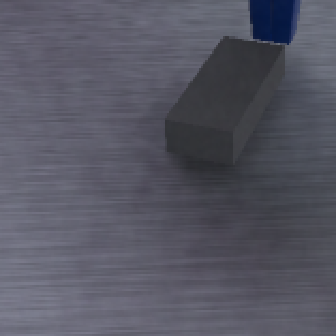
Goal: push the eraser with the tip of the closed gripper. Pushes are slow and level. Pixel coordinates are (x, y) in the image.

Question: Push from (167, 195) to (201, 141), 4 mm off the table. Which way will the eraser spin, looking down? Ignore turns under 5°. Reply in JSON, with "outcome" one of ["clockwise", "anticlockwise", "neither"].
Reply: {"outcome": "neither"}
